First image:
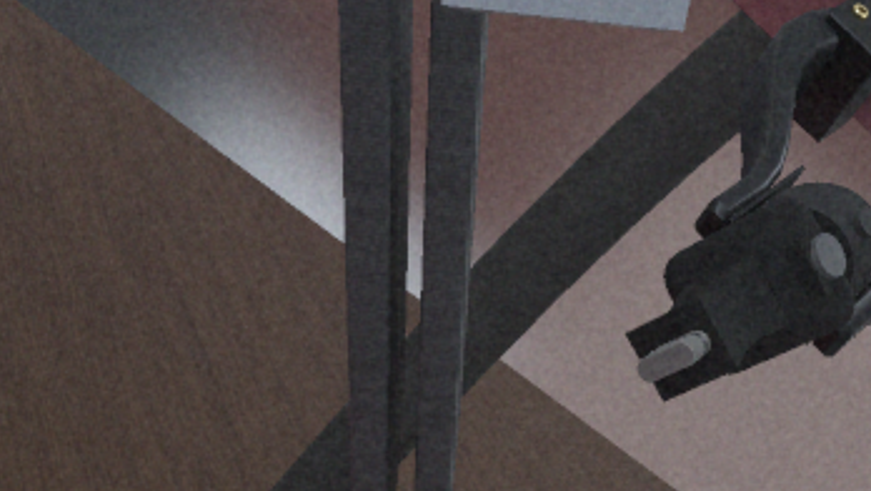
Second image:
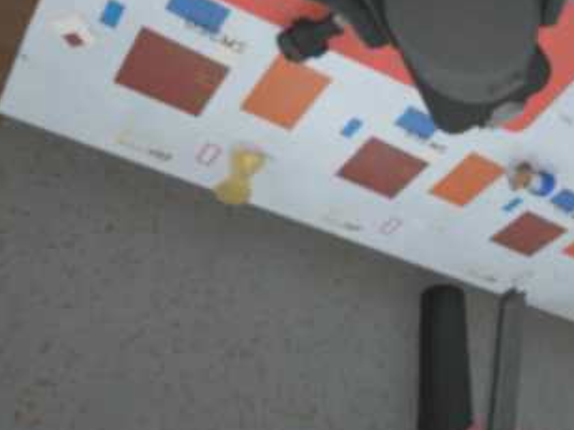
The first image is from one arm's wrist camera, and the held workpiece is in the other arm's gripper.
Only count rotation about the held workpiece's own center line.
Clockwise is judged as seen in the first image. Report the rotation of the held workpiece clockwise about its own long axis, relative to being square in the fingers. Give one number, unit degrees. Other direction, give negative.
21
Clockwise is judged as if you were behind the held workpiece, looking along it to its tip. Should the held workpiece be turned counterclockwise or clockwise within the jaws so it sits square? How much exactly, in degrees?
21° clockwise
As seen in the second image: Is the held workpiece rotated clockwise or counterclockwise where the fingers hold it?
counterclockwise
